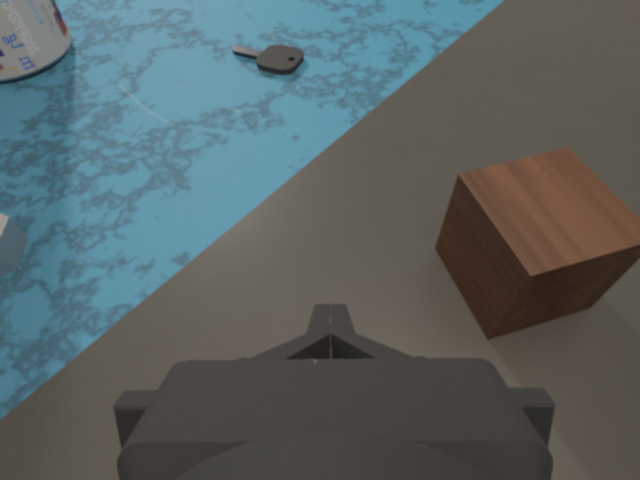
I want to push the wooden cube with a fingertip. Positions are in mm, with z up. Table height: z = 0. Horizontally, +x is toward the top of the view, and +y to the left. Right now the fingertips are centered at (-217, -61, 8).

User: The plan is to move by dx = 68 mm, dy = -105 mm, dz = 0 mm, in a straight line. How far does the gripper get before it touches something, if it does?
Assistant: About 37 mm

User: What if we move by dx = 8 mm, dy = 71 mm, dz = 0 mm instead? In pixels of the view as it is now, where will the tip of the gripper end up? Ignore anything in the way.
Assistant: (120, 297)
